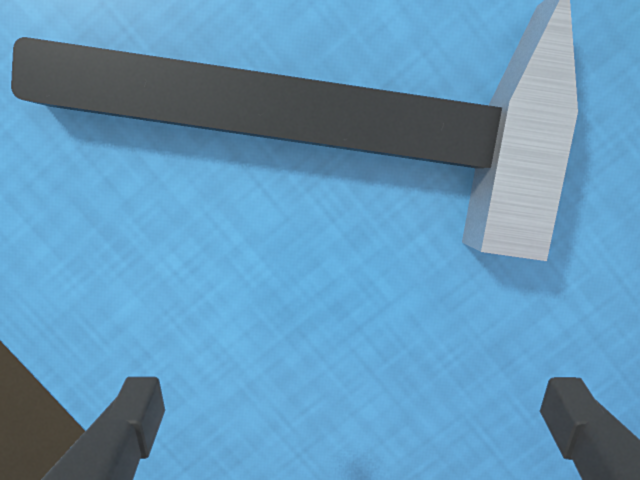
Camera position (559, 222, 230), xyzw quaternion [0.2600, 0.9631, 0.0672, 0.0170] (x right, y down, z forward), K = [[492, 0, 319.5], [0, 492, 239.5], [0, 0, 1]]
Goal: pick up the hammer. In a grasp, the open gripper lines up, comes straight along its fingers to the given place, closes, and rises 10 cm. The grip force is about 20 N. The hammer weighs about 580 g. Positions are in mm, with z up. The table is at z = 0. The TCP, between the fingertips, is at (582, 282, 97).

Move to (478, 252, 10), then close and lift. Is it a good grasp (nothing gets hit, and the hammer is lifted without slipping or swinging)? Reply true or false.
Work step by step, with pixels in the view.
Open fingertips: (388, 135) and (636, 136)
Their height above the table: 10 mm
Way in: a finger hits the hammer at (389, 152).
Answer: false

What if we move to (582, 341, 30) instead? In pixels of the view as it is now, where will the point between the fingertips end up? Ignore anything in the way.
(410, 435)

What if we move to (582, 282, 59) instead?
(346, 348)
